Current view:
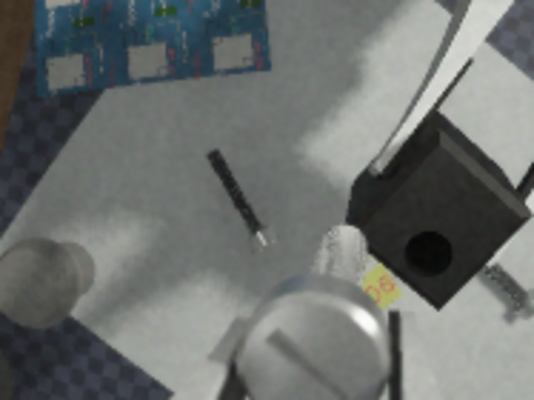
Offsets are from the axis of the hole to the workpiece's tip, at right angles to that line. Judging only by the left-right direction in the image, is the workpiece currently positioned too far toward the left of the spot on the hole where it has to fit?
Yes
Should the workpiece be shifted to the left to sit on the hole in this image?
No
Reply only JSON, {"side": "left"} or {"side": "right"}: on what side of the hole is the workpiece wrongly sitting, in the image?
{"side": "left"}
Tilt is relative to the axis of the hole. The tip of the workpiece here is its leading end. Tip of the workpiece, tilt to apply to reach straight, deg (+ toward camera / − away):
6°
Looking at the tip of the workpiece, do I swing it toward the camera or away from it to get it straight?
Toward
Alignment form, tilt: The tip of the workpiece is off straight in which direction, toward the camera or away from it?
The tip is off straight by 6° away from the camera.
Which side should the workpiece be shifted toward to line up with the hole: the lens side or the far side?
the far side
